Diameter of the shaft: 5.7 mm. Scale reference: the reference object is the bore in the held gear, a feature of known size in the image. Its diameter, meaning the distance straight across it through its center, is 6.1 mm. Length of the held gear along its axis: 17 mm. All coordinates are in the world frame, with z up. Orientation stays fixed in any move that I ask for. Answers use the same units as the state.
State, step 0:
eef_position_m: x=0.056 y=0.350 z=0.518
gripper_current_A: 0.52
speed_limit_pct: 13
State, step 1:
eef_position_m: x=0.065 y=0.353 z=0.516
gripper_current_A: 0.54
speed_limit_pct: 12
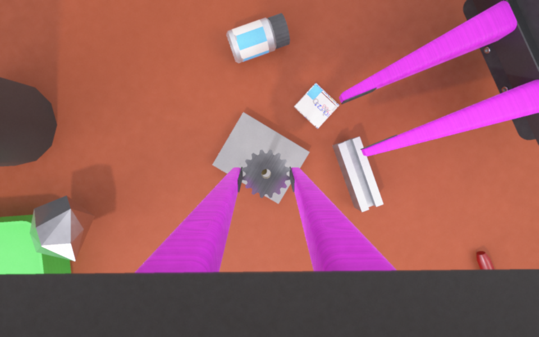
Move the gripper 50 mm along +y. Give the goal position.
x=0.065 y=0.403 z=0.516
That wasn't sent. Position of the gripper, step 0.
x=0.056 y=0.350 z=0.518
